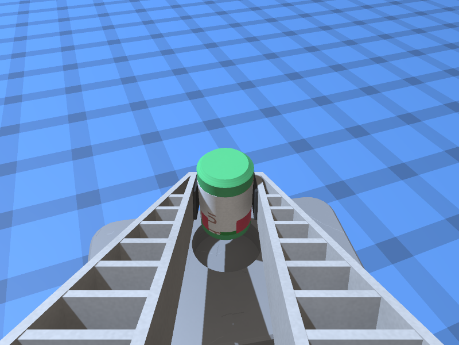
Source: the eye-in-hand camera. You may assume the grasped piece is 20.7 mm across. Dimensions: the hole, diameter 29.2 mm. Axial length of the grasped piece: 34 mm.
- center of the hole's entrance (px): [226, 241]
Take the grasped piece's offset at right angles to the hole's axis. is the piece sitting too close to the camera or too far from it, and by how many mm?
too far from the camera, 5.7 mm
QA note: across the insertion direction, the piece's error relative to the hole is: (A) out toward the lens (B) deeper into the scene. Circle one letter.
B
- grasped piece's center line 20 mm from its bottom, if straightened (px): [225, 187]
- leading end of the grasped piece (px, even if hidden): [226, 222]
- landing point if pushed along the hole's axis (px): [226, 231]
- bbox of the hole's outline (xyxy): [191, 215, 261, 272]
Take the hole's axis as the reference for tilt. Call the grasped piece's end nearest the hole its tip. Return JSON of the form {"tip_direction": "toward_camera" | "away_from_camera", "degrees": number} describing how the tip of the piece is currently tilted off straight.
{"tip_direction": "away_from_camera", "degrees": 3}
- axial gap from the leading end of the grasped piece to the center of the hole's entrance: 5.7 mm
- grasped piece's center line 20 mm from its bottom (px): [225, 189]
